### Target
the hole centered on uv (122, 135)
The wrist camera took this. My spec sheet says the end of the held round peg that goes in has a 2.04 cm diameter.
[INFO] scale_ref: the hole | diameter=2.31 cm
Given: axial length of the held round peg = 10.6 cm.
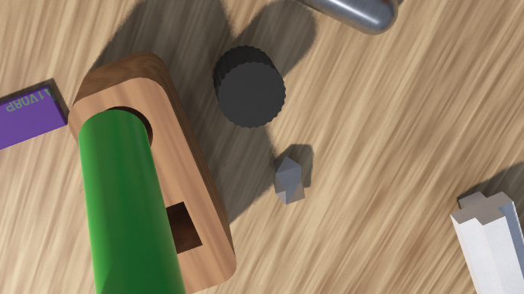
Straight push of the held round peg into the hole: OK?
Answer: Not yet. Tilt the held round peg's back end 12 degrees left and 14 degrees closer to the camera, pivoting on its leading end. Move the held round peg 0.3 cm right and 1.6 cm farther from the camera. Then slide it straight in.
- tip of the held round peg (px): (113, 138)
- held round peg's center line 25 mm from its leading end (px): (123, 193)
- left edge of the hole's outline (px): (91, 129)
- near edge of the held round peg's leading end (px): (119, 110)
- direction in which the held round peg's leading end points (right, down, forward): [-0.21, -0.68, 0.70]
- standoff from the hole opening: 4.6 cm
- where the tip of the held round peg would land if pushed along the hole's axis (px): (122, 93)
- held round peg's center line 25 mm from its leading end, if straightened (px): (106, 172)
